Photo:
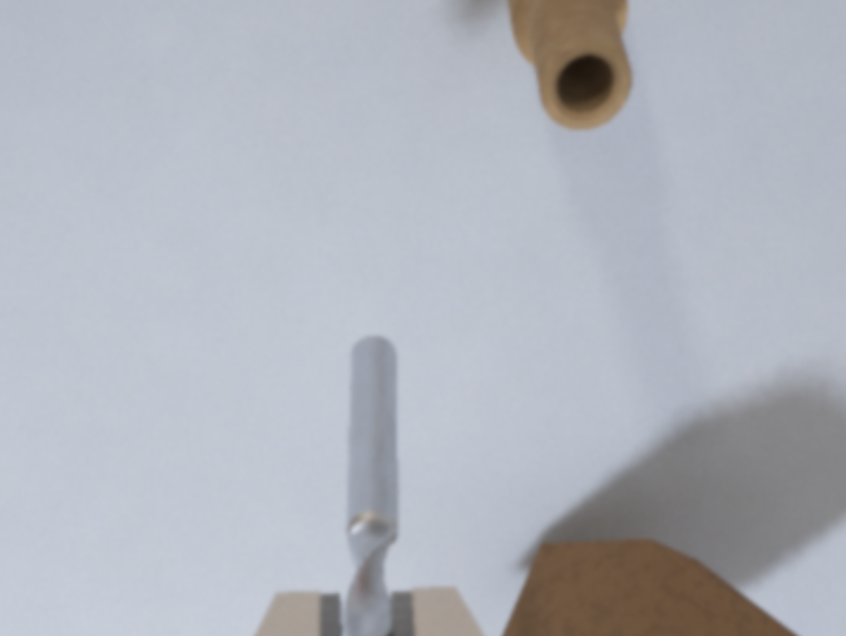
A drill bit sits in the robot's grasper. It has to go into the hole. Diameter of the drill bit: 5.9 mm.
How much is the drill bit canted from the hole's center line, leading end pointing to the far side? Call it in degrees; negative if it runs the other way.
-1
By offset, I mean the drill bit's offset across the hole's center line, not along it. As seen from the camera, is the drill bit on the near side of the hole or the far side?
far
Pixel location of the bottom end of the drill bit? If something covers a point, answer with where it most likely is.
(373,352)
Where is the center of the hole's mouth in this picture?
(586,86)
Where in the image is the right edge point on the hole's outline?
(615,82)
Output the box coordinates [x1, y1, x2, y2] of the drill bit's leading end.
[355, 336, 391, 367]
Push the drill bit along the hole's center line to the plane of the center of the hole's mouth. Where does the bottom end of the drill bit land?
(374,323)
